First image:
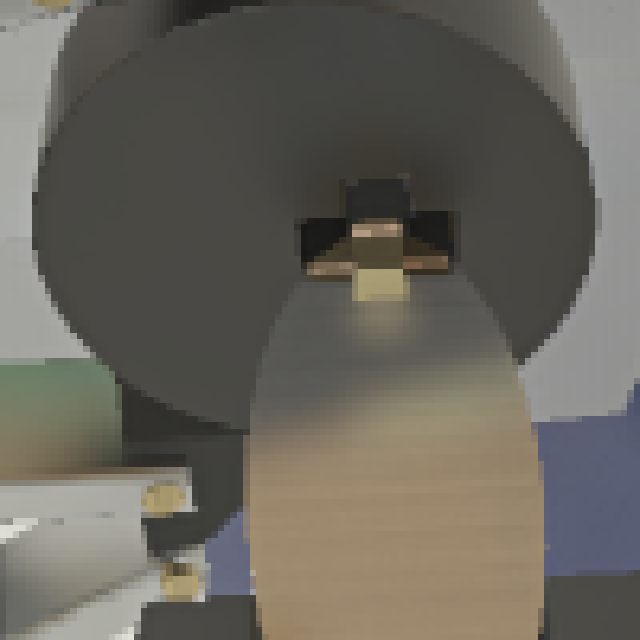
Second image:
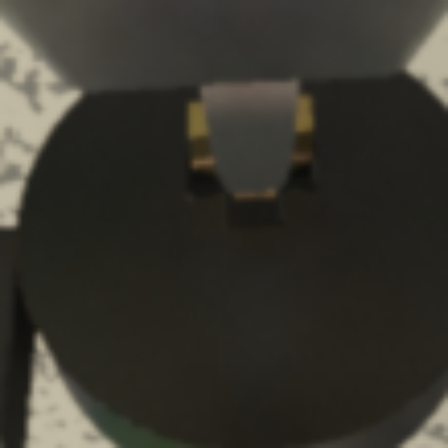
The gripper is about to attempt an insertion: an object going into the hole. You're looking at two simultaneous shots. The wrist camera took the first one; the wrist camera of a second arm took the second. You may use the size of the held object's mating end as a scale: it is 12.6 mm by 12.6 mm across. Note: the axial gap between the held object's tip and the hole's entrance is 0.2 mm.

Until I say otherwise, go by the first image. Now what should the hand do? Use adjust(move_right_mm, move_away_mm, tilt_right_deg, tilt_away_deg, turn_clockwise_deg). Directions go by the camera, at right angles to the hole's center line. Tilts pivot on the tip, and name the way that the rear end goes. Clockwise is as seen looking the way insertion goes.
adjust(0.0, -0.1, 0, 0, 0)
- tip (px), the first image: [377, 244]
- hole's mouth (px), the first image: [377, 242]
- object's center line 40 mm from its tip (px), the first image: [399, 584]
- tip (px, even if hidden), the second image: [252, 168]
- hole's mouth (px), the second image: [251, 169]
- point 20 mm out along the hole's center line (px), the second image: [245, 61]
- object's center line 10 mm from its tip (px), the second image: [250, 118]
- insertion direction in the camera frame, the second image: [0.04, 0.52, 0.85]
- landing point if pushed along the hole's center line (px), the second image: [252, 169]
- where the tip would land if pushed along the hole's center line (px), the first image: [377, 243]
